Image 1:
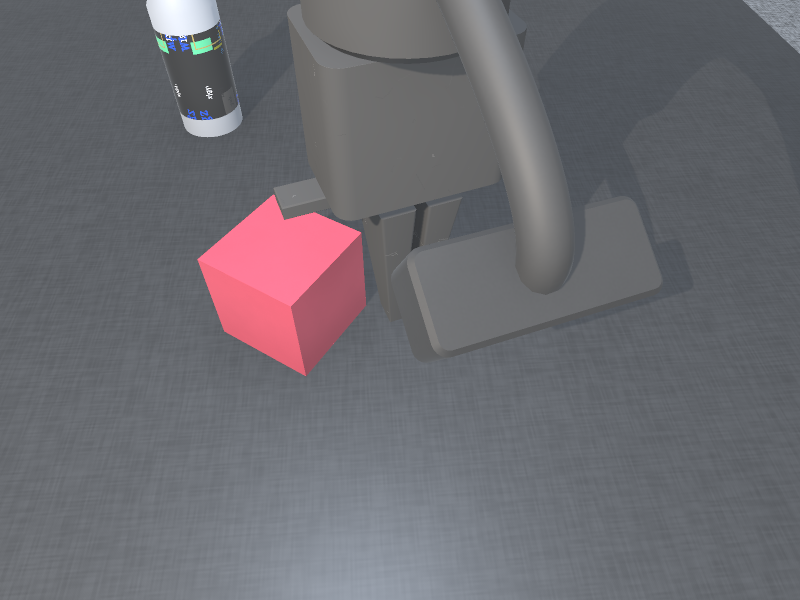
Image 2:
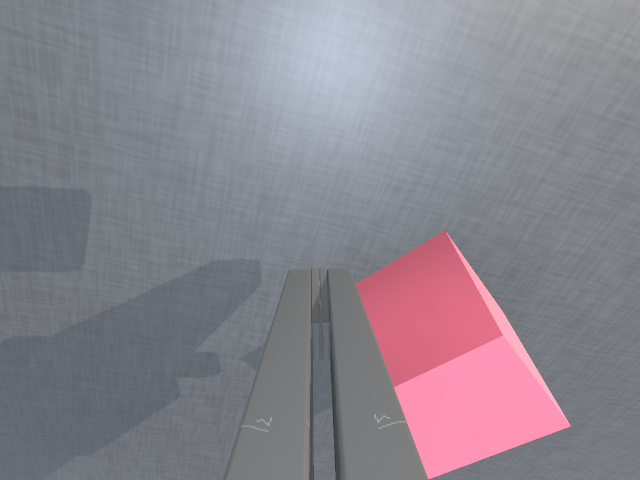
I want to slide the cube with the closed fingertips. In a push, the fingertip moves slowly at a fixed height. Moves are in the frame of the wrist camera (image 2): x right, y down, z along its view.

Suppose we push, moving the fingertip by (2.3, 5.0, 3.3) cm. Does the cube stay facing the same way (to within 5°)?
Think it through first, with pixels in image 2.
The push goes from (319, 283) to (377, 401).
In image 2, it goes mostly down.
The center of mass is at (435, 353). Projected to the push's height, it's at (444, 379).
The push's line passes left of the center of mass.
Pushing down, left of the center of mass, turns it counterclockwise.
Answer: No.
